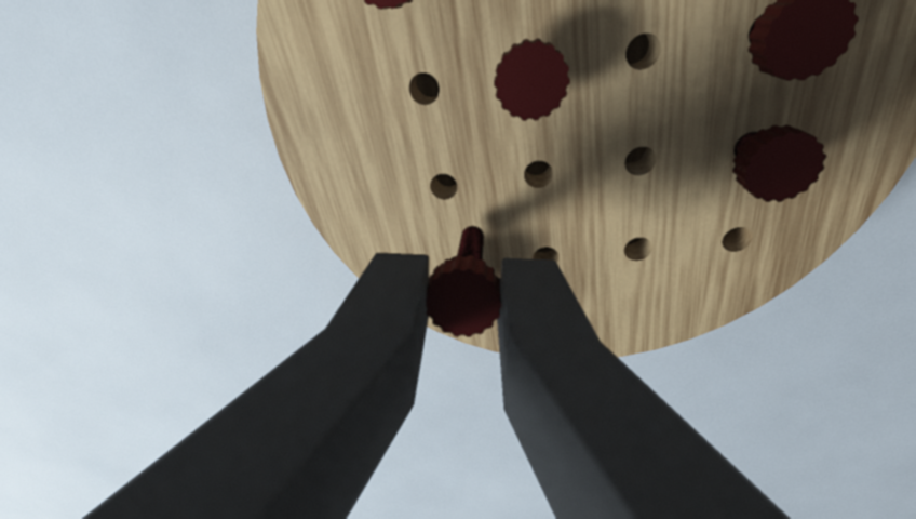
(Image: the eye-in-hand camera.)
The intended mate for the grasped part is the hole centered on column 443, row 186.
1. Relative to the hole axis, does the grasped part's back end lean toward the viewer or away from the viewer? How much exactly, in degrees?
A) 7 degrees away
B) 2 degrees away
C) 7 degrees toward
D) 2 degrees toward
C
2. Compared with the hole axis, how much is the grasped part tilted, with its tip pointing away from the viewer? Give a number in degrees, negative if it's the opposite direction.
7
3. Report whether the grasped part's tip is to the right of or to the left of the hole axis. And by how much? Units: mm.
right, 8.4 mm
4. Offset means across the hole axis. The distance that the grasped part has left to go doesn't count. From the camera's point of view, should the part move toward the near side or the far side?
Toward the near side.
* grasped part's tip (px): x=472, y=236
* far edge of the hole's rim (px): x=440, y=199
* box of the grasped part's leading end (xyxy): [461, 225, 484, 246]
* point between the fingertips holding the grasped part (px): x=464, y=289
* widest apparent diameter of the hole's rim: 28 px
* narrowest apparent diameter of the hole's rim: 26 px
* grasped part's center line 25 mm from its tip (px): x=464, y=291
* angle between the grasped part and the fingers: 4 degrees
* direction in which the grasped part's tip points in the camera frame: [0.08, -0.40, 0.91]
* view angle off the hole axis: 23 degrees
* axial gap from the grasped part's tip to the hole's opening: 4.1 mm
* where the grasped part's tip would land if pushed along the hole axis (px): x=474, y=227
